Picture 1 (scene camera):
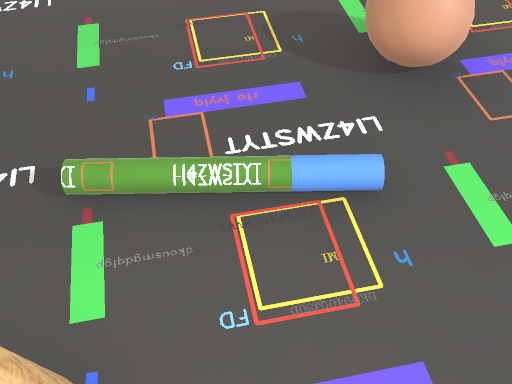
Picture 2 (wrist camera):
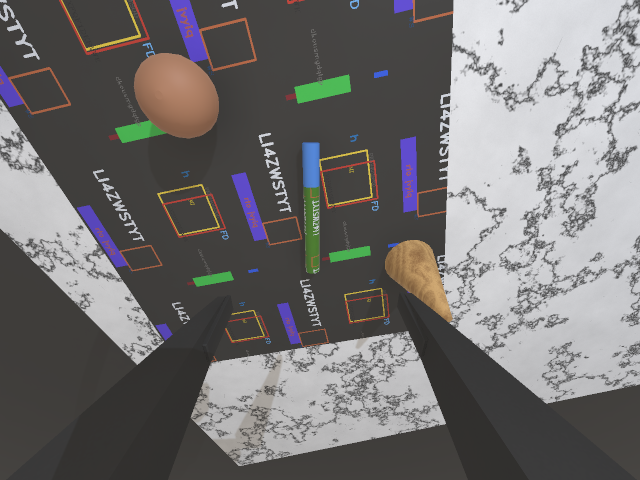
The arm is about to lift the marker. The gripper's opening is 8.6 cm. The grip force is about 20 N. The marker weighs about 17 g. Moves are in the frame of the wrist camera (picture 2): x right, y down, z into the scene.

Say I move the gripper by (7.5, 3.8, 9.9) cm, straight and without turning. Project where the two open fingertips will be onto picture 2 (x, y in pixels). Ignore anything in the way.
(352, 316) and (444, 314)

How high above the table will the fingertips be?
8.2 cm

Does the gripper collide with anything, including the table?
Yes.

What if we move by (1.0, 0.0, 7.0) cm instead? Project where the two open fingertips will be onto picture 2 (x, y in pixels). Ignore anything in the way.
(276, 279) and (382, 278)

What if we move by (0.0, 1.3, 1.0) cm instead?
(238, 321) and (392, 318)

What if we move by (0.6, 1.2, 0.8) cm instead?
(247, 320) and (403, 317)

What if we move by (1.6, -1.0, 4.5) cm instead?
(278, 271) and (400, 269)

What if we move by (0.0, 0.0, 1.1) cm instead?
(239, 297) and (391, 294)

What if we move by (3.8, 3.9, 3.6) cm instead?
(309, 347) and (436, 344)

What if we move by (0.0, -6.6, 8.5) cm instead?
(267, 200) and (366, 199)

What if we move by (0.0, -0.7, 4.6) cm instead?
(255, 275) and (377, 273)
